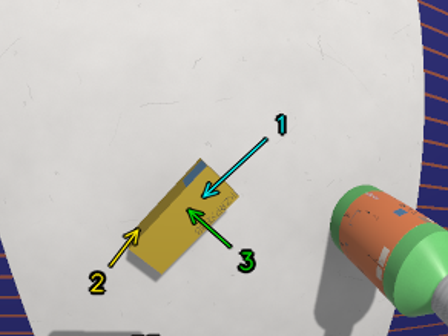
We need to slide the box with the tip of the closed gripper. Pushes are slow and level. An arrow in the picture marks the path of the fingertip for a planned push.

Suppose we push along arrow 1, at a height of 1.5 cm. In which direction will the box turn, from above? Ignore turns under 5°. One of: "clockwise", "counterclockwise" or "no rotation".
no rotation
